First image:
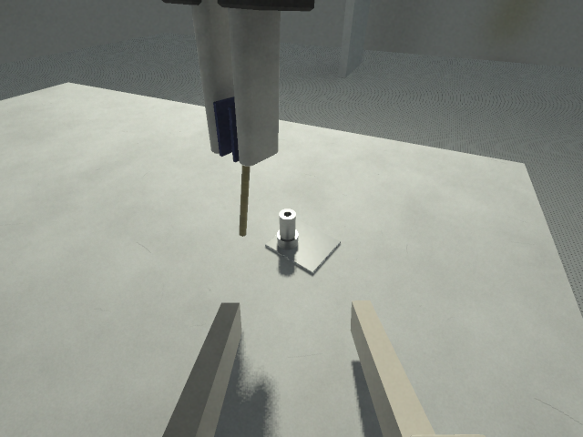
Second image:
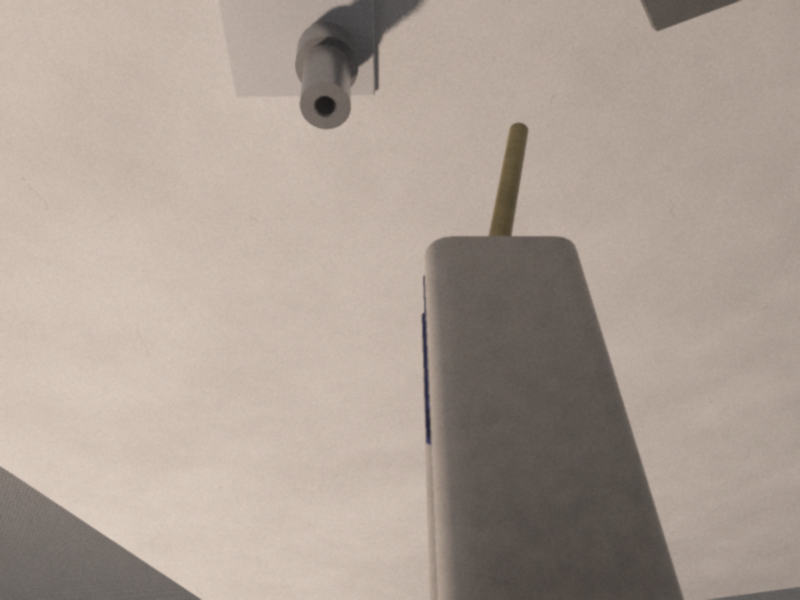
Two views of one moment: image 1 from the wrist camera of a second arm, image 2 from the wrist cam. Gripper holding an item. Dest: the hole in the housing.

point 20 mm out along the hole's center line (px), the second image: [323, 156]
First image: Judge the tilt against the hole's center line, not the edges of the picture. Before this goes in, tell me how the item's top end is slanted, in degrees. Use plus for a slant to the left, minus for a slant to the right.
-8.2°
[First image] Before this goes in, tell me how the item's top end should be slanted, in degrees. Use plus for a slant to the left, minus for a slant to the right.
+8.2°
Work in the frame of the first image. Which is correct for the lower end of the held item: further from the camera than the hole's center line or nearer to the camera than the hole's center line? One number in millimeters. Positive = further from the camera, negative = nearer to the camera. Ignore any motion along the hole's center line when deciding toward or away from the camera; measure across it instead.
-30.1
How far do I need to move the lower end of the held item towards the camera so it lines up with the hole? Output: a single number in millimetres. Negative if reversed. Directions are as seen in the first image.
-30.1
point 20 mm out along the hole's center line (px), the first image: [287, 189]
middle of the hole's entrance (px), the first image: [287, 214]
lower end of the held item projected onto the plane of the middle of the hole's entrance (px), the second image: [508, 101]
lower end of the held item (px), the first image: [242, 235]
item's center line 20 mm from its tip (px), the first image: [244, 202]
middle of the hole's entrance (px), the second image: [325, 106]
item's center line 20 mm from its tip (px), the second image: [508, 189]
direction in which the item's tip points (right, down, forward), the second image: [0.23, -0.76, 0.62]
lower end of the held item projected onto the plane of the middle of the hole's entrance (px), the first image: [244, 249]
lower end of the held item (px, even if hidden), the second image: [519, 129]
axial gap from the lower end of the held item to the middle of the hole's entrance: 12.1 mm
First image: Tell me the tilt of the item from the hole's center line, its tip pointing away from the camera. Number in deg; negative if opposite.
-15.5
